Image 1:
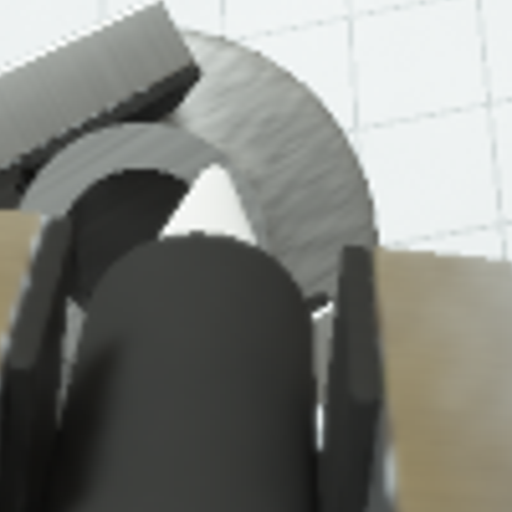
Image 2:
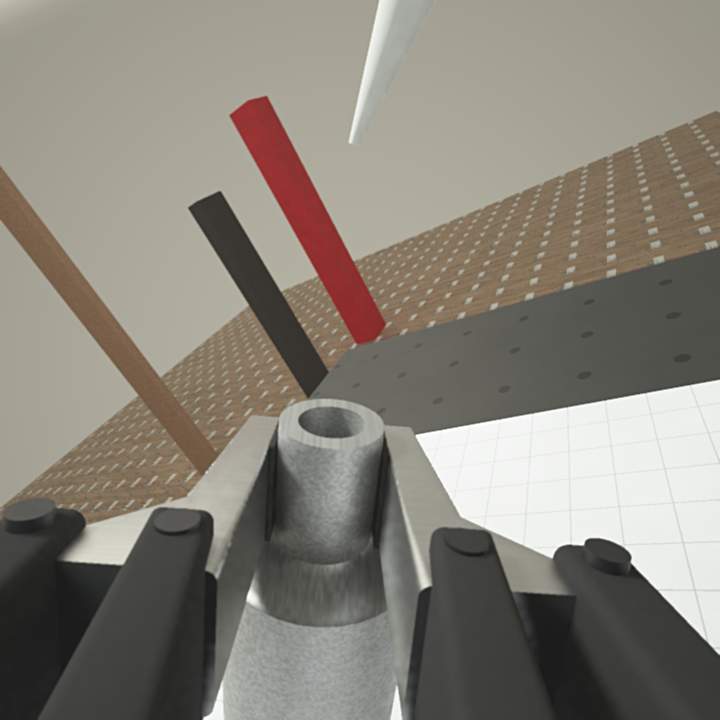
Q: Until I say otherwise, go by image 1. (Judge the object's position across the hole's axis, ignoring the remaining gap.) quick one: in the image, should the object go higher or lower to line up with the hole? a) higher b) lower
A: b
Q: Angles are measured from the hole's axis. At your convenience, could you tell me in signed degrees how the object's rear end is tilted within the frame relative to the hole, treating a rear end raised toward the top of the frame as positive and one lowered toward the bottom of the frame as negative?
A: -19.9°
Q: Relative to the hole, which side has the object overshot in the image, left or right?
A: Right
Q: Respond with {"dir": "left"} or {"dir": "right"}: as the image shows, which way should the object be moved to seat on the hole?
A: {"dir": "left"}
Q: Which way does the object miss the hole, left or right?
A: right
